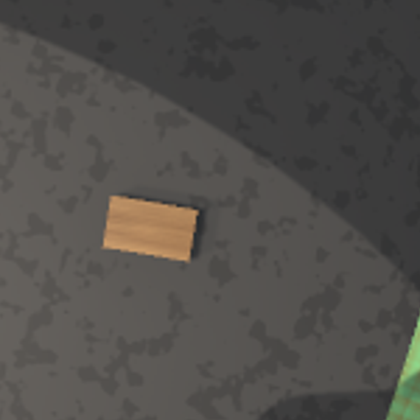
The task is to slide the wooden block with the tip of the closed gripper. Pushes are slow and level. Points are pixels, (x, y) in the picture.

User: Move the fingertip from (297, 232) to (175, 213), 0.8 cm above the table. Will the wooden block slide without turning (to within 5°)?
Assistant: No.
